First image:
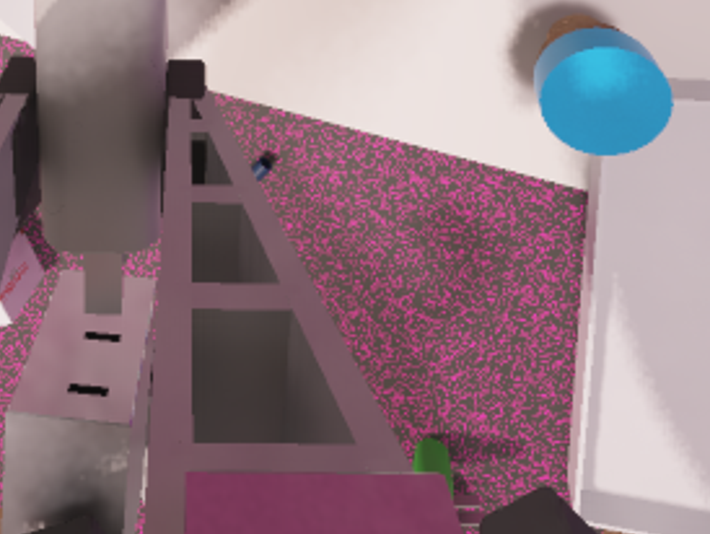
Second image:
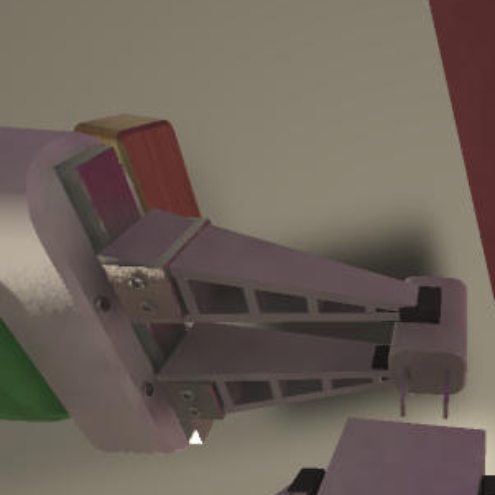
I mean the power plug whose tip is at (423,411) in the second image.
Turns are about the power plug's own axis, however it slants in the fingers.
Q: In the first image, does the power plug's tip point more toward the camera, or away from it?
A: away
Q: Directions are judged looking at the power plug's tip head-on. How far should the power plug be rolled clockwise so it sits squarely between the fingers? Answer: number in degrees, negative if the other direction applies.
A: 0.0
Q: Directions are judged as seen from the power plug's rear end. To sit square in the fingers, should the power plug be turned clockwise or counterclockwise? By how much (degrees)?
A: 0.0°
